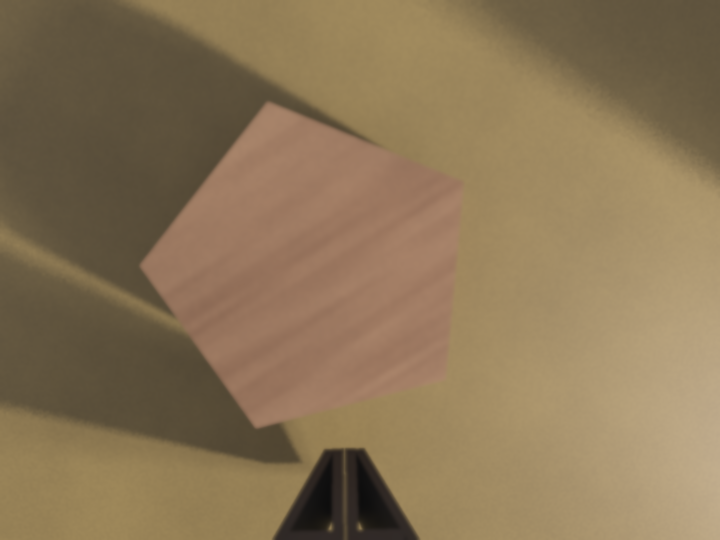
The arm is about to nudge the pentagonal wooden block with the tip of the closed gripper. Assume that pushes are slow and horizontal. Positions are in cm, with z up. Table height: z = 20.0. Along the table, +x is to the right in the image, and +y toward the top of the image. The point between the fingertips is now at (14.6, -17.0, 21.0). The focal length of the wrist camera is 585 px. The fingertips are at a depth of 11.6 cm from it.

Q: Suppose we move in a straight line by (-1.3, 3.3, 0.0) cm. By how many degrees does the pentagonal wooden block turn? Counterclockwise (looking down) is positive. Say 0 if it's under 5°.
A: -25
